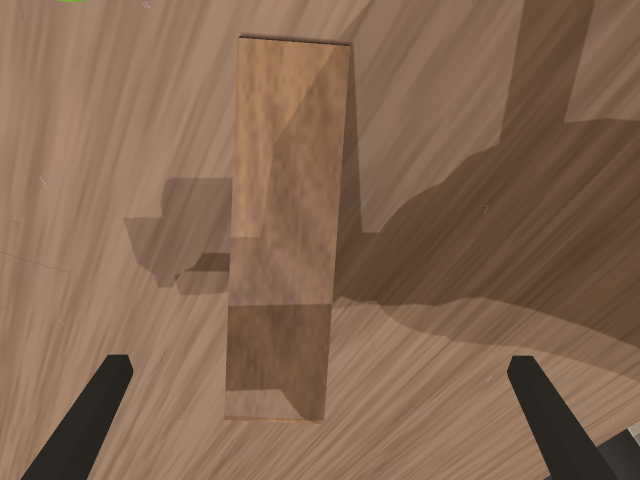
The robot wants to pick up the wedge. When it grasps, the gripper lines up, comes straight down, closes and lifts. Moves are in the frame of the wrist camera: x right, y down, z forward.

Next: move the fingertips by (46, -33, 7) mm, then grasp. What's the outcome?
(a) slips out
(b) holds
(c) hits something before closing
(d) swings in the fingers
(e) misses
c

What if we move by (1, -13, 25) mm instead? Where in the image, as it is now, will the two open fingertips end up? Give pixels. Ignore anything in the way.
(168, 304) and (480, 304)

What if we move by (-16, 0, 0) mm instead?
(76, 362) and (455, 363)
